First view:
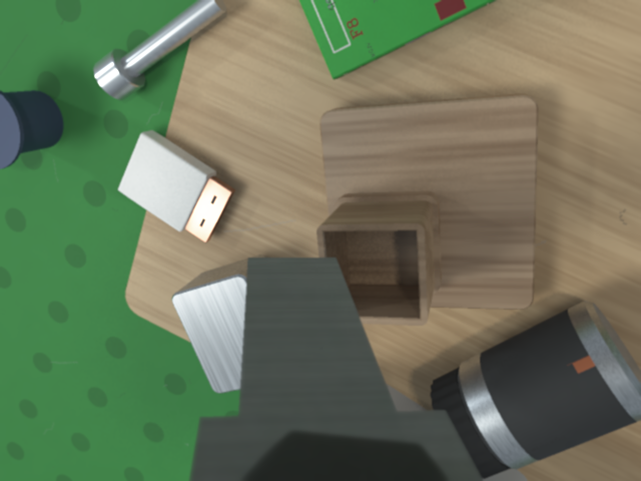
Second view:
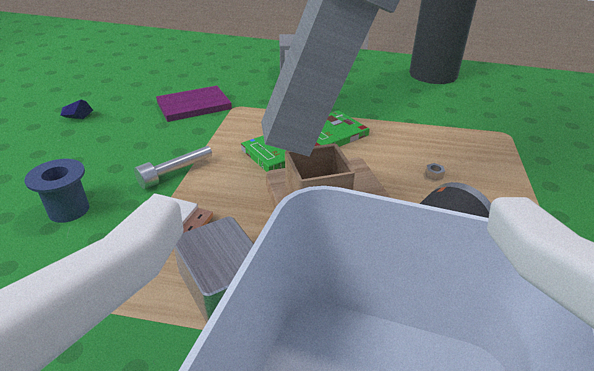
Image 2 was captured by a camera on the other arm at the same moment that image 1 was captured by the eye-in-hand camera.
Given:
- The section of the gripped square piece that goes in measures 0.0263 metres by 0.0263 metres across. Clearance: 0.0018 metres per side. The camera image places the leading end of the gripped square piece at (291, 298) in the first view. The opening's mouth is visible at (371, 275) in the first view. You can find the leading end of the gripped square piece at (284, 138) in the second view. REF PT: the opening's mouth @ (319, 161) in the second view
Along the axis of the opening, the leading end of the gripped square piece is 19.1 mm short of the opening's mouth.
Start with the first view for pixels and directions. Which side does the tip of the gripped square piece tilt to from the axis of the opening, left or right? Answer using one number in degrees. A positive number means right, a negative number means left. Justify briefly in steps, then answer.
Tip at (291, 298)
50 mm back along its center line: (303, 389)
If it were straight, that would be at (220, 387)
The difference has a component of 78.9 px right
At about 4.28 px/mm, that's 78.9 / 4.28 = 18.4 mm
Its back end leans asin(18.4 / 50) = 22° that way, so its tip points left
Final answer: -22
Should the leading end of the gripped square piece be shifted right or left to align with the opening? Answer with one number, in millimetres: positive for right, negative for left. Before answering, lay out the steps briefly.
Tip at (291, 298), opening at (371, 275)
Gap along the axis ≈ 19.1 mm
Pushed straight in, it lands at (309, 275)
Its miss has a component of 63.0 px left
Scale that way ≈ 2.94 px/mm
Offset = 63.0 / 2.94 = 21.4 mm
Final answer: 21.4
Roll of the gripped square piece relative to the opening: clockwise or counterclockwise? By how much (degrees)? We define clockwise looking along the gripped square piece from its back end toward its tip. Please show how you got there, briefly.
Across its tip, its midline runs from (247, 298) to (333, 298)
Matched to the opening, that would run from (248, 303) to (333, 292)
So it's rolled about 8° clockwise
Final answer: Clockwise, 8°
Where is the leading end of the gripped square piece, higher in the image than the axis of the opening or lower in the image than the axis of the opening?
Lower
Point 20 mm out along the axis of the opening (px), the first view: (359, 300)
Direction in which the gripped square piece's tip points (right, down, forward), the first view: [-0.10, -0.31, 0.95]
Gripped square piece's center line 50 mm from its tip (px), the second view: (319, 57)
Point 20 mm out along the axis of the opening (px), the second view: (320, 132)
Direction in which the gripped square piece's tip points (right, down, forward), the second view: [-0.37, 0.79, 0.49]
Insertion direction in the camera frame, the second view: [-0.01, 0.80, 0.60]
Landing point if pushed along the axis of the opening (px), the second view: (284, 166)
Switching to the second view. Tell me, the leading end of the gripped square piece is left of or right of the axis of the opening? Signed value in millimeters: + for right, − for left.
-20.5
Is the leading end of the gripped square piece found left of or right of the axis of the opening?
Left
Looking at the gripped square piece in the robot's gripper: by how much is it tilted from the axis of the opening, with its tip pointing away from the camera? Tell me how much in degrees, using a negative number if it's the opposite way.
-5
